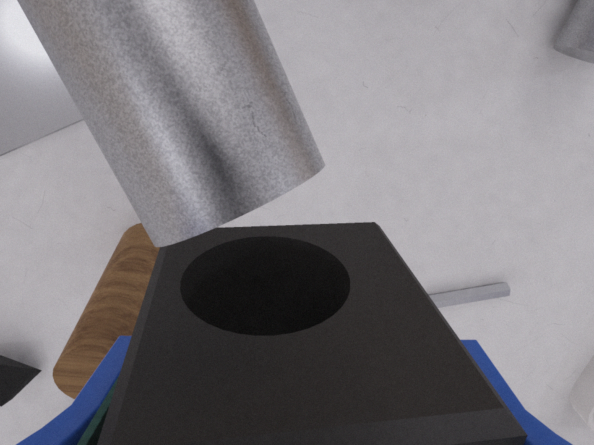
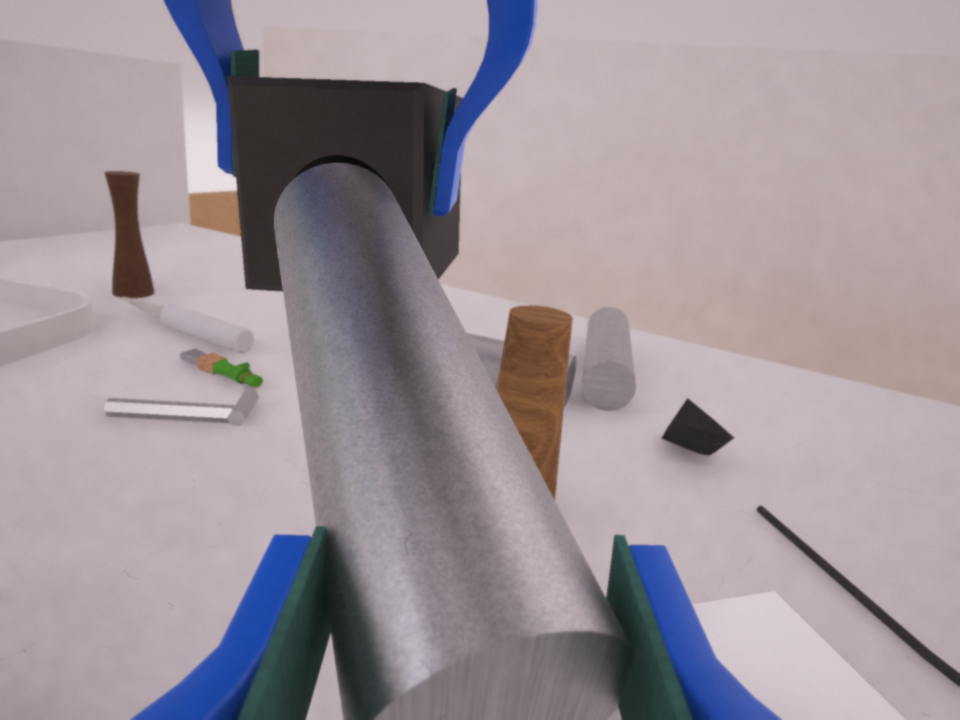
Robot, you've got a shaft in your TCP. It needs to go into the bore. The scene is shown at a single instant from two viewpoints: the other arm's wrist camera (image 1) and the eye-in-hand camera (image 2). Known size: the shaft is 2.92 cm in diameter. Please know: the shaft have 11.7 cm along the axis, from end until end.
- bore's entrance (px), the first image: [266, 276]
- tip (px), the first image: [240, 202]
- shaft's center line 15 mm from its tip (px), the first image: [197, 113]
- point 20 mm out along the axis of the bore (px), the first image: [266, 169]
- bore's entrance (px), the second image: [341, 215]
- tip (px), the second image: [338, 224]
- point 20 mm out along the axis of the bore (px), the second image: [313, 225]
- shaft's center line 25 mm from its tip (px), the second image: [355, 274]
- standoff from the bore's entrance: 14.5 mm
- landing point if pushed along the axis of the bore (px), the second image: [356, 216]
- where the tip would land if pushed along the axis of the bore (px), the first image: [243, 277]
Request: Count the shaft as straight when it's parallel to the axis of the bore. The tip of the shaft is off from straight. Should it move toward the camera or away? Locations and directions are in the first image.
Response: away
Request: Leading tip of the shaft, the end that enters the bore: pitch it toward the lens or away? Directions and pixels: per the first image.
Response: Away
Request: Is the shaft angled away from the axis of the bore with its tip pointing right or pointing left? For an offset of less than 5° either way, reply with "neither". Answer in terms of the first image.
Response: right
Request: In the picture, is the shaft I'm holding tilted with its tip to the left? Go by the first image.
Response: No
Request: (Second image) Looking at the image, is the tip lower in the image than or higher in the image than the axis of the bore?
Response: lower
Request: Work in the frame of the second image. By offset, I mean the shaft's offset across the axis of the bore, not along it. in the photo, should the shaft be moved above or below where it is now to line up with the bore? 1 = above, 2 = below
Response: 1
